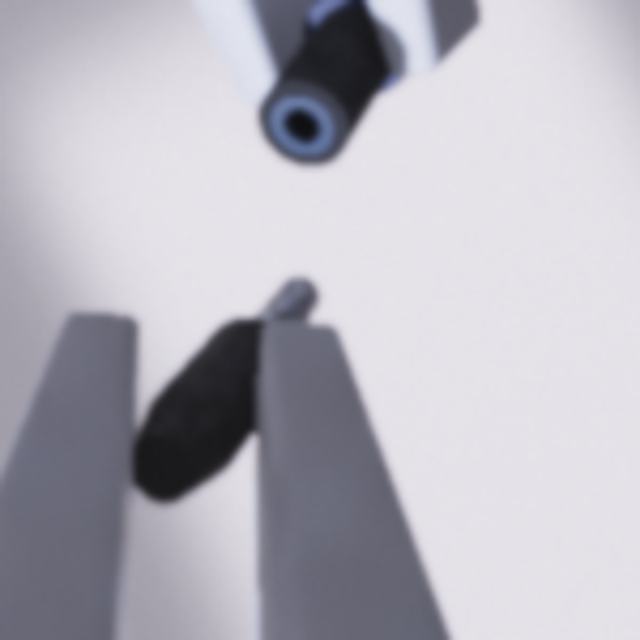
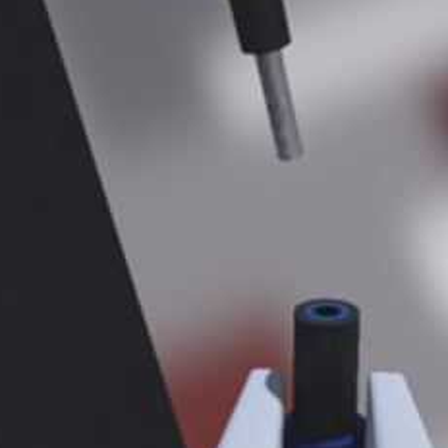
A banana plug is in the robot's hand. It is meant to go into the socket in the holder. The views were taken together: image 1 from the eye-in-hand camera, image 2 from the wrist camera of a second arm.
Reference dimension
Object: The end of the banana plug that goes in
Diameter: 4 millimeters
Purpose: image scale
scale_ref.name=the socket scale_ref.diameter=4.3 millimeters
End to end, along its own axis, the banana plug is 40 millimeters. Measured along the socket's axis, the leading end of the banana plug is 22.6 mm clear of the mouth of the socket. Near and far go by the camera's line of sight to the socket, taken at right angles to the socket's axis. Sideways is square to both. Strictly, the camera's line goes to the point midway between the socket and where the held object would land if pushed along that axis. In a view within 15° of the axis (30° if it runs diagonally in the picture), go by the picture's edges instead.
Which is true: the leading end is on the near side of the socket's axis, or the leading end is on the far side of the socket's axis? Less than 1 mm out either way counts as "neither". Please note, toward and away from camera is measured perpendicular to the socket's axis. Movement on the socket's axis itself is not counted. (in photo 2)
Far side

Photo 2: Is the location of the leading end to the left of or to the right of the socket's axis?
Left

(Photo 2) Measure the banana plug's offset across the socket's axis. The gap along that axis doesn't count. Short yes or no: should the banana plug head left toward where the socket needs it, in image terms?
No

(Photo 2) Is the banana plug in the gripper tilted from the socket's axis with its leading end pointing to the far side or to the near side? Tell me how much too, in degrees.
Far side, 15°

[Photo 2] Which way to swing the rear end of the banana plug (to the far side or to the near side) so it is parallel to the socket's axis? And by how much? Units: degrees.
Far side, 15°

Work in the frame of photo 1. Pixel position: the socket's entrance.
(302, 125)

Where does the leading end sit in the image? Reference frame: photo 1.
(301, 294)

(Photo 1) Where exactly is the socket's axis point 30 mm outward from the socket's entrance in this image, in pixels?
(190, 290)

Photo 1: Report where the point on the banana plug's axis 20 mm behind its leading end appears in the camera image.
(242, 369)

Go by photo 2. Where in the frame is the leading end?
(291, 157)

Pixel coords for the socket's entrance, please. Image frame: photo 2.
(326, 311)

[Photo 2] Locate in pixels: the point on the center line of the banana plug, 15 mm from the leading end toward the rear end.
(270, 65)

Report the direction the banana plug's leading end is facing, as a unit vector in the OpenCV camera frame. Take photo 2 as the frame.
[0.17, 0.86, 0.48]

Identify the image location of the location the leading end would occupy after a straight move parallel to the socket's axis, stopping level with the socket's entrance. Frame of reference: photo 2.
(290, 295)

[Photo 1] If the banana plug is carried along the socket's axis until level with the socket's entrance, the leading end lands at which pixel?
(373, 168)
